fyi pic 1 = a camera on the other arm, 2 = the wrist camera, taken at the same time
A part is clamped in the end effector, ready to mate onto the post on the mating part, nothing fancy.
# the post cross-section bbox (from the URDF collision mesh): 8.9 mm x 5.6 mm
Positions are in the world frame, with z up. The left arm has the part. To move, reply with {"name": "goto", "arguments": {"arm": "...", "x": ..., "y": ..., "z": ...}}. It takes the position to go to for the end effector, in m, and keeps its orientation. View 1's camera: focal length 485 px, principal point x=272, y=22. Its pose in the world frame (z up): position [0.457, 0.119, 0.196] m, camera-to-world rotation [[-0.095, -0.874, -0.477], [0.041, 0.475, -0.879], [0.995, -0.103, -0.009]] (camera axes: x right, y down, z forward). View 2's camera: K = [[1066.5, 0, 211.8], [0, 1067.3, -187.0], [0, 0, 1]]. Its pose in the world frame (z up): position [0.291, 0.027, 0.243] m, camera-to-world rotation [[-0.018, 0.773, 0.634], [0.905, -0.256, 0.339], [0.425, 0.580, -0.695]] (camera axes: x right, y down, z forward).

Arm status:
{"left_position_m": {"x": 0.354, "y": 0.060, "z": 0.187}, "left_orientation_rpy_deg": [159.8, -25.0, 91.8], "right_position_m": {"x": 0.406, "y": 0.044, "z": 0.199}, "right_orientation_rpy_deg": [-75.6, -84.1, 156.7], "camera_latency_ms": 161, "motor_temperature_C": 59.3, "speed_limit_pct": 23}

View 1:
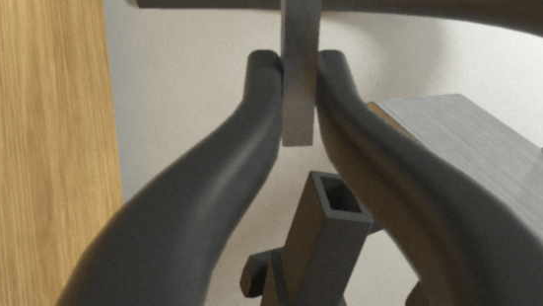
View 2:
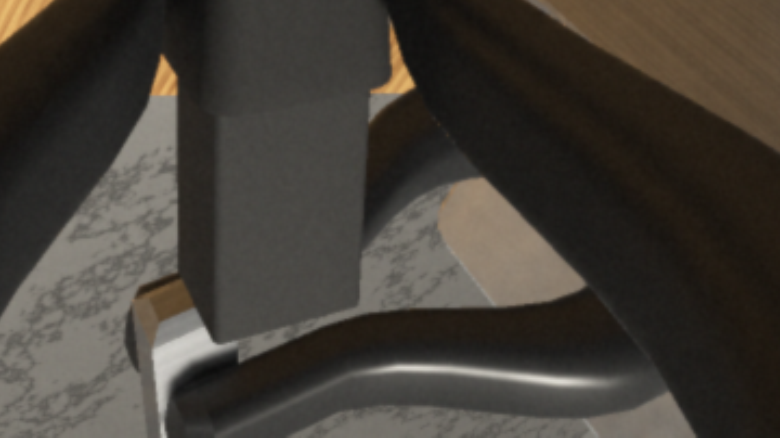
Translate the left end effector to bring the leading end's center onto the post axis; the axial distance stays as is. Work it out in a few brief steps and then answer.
Now at {"x": 0.354, "y": 0.060, "z": 0.187}
Move by {"x": 0.001, "y": -0.005, "z": -0.009}
x: 0.354 + 0.001 = 0.355
y: 0.060 - 0.005 = 0.055
z: 0.187 - 0.009 = 0.178
Final answer: {"name": "goto", "arguments": {"arm": "left", "x": 0.355, "y": 0.055, "z": 0.178}}
